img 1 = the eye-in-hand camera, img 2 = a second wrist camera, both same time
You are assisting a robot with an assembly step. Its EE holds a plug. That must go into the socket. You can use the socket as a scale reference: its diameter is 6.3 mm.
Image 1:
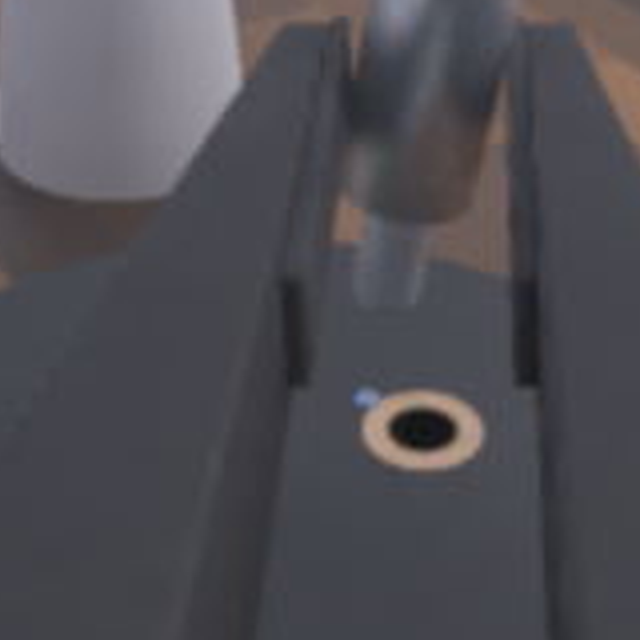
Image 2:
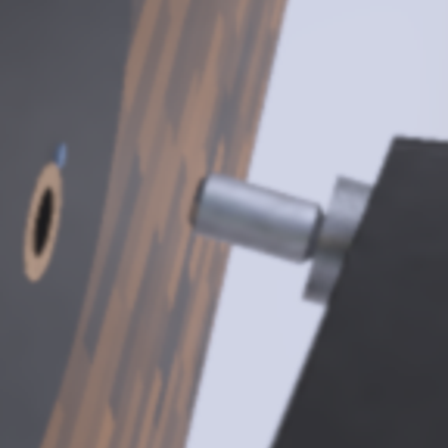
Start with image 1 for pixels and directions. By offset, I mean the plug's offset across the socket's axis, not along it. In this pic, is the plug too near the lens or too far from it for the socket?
Too far

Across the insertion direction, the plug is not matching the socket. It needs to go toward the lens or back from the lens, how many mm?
Toward the lens, 1 mm.

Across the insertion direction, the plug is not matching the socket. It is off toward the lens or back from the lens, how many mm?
Back from the lens, 1 mm.

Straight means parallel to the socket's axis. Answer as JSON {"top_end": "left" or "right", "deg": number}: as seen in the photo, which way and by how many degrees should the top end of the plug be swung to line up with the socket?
{"top_end": "left", "deg": 7.1}

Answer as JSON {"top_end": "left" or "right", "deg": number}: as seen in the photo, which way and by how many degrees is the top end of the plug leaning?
{"top_end": "right", "deg": 7.1}

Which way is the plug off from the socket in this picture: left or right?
left
